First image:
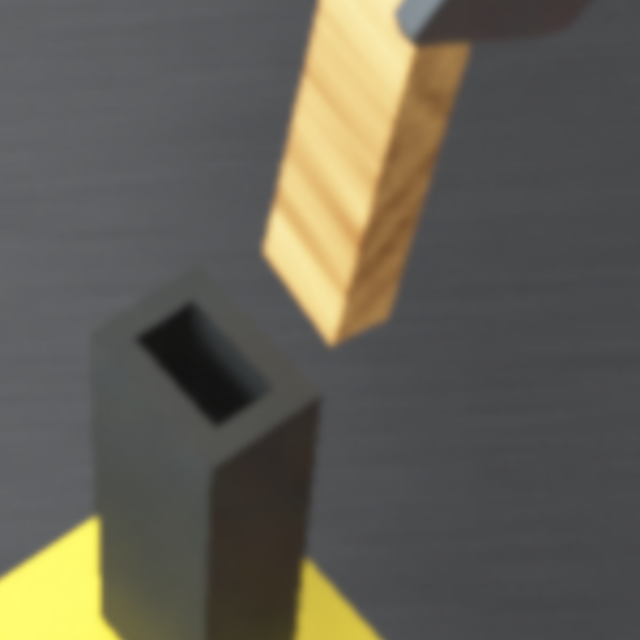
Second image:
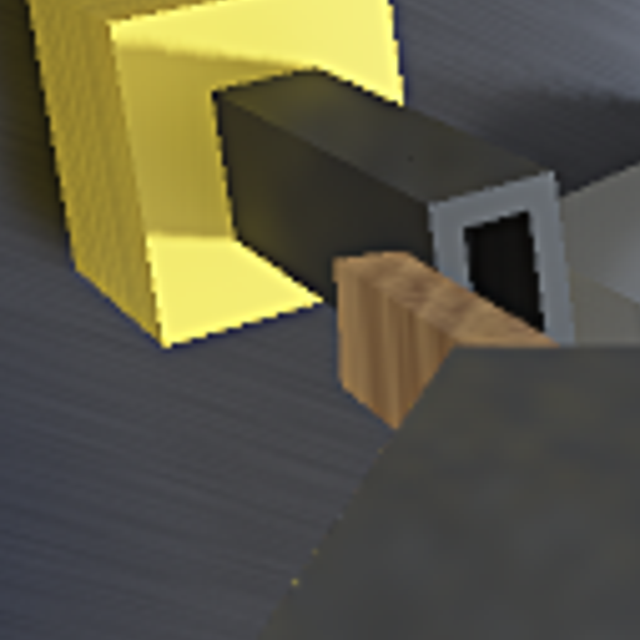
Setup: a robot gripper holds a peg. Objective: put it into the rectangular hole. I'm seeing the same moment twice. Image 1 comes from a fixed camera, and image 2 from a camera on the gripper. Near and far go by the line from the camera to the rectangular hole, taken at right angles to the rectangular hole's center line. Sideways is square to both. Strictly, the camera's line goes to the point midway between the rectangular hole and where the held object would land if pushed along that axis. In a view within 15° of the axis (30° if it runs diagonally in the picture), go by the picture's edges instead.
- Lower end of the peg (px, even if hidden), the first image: [324, 288]
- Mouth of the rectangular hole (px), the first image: [204, 363]
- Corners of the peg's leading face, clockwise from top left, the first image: [273, 257], [317, 237], [377, 318], [332, 340]
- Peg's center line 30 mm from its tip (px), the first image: [382, 67]
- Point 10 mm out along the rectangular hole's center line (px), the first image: [206, 297]
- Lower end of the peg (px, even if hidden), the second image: [369, 316]
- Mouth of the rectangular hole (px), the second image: [504, 280]
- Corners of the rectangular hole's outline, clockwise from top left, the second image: [462, 228], [529, 209], [545, 332], [479, 352]
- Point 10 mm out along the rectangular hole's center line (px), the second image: [562, 312]
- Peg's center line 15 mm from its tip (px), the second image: [436, 363]
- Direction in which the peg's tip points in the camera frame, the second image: [-0.46, -0.09, 0.88]
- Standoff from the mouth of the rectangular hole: 0.5 mm
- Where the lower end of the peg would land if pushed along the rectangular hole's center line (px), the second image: [366, 314]
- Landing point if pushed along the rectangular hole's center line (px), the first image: [324, 291]
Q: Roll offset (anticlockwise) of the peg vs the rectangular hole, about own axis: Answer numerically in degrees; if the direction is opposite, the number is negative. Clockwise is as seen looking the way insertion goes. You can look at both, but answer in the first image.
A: -7
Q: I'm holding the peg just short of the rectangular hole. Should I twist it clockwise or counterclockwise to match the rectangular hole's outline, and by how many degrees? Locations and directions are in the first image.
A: Counterclockwise, 7 degrees.
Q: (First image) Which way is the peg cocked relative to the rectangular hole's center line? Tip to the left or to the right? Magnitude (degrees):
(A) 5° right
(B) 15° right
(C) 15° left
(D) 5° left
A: D
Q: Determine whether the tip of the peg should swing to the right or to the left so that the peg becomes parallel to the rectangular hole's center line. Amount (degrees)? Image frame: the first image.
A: Right, 5°
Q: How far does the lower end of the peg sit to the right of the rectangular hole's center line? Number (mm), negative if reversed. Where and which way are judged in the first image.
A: +9.2
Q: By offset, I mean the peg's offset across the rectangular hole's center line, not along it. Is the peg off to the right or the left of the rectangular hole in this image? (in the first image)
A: The right
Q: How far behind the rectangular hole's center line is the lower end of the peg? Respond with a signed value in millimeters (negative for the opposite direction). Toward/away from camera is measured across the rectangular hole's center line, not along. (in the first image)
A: +7.5
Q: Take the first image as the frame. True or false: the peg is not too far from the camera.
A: False
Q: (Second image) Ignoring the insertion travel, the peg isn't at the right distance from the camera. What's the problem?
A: It's too close to the camera.
